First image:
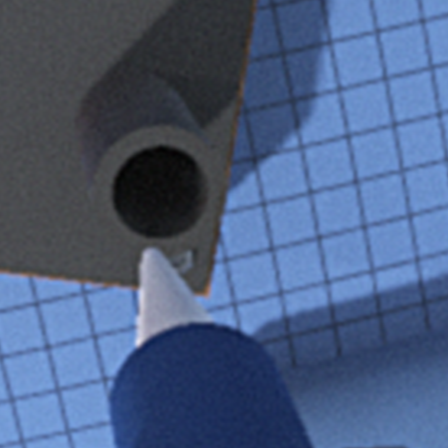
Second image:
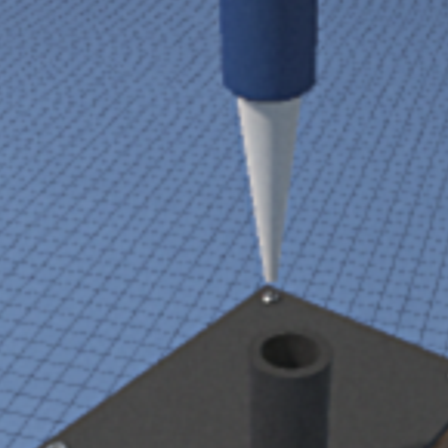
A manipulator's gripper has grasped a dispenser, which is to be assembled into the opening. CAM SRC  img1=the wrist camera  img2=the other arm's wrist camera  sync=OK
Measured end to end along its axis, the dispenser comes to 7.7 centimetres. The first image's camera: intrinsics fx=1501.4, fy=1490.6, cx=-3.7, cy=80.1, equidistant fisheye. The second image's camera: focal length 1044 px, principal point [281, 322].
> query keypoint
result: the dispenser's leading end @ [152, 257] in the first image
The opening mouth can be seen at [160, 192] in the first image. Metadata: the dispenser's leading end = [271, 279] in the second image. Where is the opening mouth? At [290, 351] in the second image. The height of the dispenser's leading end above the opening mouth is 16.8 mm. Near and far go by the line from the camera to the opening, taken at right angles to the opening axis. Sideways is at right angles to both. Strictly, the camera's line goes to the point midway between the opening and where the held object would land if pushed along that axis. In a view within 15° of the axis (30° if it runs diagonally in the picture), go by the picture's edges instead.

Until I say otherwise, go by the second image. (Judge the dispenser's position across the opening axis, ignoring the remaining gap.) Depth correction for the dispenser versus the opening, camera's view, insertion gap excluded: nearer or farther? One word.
farther

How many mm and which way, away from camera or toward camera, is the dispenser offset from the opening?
1.4 mm toward the camera.

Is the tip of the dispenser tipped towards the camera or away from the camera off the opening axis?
away

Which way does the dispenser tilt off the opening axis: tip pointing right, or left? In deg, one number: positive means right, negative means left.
1

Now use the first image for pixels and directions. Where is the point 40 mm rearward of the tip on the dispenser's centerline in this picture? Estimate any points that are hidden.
[200, 413]

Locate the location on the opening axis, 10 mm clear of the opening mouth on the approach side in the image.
[169, 214]

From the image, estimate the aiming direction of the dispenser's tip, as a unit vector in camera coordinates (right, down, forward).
[0.00, -0.21, 0.98]

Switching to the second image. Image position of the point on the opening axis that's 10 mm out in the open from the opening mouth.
[291, 307]

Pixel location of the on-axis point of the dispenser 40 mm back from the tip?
[269, 67]

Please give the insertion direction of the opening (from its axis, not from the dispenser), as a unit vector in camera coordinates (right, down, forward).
[-0.02, 0.82, 0.57]

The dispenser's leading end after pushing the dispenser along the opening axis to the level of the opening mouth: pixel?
[270, 354]

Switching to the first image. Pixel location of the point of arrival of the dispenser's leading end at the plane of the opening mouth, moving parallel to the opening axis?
[137, 216]

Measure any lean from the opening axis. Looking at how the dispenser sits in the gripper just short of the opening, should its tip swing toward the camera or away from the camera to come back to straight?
Its tip should swing 2° away from the camera.
